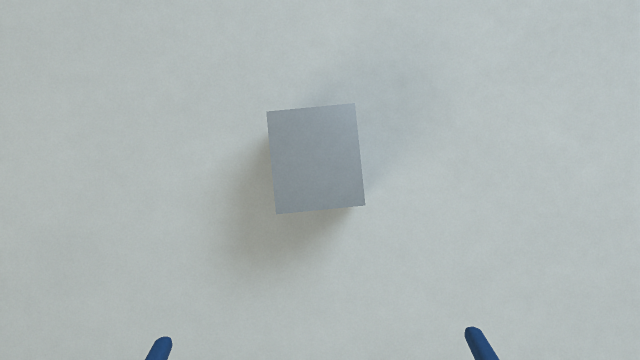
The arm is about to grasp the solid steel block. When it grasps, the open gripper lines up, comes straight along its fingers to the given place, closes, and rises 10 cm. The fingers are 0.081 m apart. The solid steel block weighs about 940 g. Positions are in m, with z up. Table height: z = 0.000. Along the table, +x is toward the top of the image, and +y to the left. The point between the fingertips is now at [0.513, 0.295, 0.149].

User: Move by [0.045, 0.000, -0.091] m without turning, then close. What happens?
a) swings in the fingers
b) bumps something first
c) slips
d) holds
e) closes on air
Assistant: e

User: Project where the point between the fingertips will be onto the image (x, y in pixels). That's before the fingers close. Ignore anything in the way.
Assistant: [318, 183]

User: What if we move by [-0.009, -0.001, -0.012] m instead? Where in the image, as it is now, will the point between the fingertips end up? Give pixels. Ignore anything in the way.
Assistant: [322, 353]

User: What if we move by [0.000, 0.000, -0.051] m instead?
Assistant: [317, 294]

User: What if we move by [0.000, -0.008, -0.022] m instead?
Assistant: [342, 315]

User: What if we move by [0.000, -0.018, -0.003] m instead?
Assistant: [381, 333]

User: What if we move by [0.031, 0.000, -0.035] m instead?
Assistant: [318, 219]
